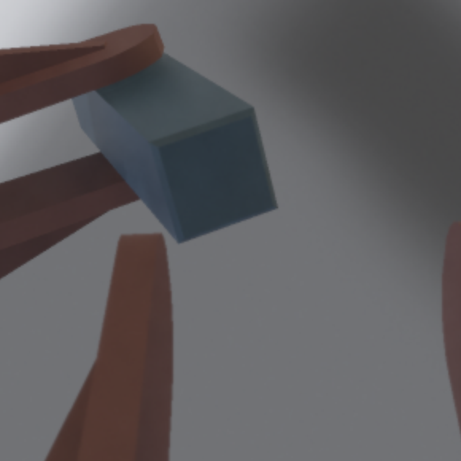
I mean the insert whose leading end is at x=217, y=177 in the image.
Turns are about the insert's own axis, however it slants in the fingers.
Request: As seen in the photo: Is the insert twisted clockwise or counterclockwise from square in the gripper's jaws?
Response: Clockwise
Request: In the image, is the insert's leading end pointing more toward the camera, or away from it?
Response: Toward
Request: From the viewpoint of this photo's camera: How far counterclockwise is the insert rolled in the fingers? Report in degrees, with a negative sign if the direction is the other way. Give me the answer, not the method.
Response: -6
